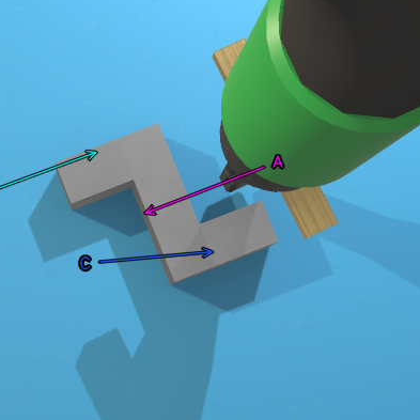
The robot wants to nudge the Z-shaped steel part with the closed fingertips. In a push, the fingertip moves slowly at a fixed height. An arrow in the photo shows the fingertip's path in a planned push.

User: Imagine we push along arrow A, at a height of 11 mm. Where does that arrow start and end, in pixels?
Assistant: From (264, 167) to (145, 213)

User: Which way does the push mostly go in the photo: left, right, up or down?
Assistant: left

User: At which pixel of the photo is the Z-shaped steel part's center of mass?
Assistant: (164, 205)

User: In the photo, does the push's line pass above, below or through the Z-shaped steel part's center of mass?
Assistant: Through it

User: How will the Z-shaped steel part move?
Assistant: It slides along with almost no turn.
